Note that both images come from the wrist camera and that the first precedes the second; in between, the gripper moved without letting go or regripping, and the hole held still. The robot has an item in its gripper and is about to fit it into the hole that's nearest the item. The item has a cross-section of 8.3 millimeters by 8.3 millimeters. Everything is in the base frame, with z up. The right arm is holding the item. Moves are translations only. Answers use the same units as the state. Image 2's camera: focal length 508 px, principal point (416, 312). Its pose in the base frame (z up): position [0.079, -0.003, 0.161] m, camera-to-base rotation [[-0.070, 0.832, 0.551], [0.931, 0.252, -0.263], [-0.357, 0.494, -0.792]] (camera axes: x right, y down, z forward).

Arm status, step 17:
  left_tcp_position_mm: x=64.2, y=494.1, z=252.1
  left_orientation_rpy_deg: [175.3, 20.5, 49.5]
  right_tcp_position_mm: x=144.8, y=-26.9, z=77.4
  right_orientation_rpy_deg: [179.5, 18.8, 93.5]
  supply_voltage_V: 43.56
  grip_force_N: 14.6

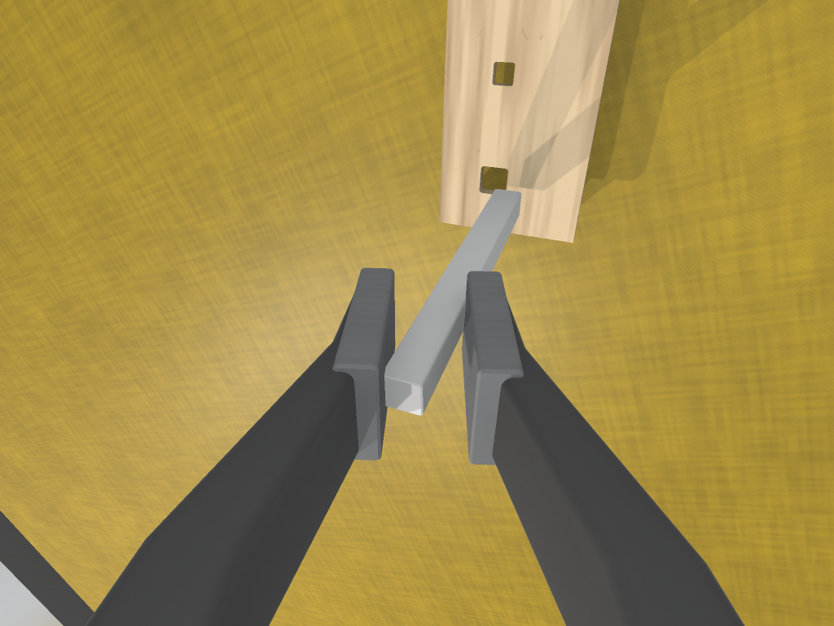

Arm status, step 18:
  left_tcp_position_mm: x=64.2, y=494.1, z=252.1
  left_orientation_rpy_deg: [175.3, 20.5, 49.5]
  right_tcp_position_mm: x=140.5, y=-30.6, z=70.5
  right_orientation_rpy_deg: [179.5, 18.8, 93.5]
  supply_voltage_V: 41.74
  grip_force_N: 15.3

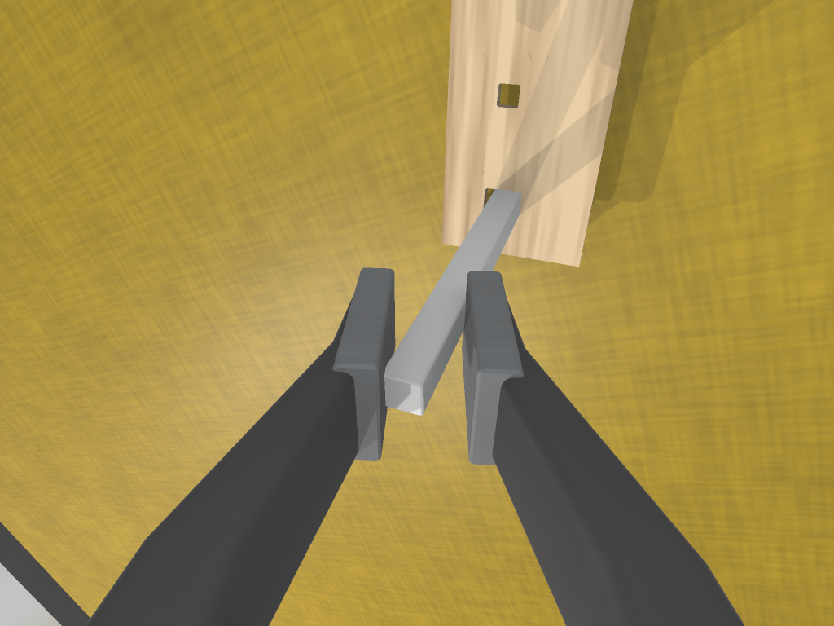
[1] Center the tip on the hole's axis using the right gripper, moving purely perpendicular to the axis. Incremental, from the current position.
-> x=1.0, y=-3.0, z=0.0
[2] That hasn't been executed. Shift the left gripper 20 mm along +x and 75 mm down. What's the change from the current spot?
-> x=20.0, y=0.0, z=-75.0
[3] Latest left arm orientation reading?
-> [175.3, 20.5, 49.5]
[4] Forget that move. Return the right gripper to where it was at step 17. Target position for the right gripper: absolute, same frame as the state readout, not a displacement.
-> x=144.8, y=-26.9, z=77.4
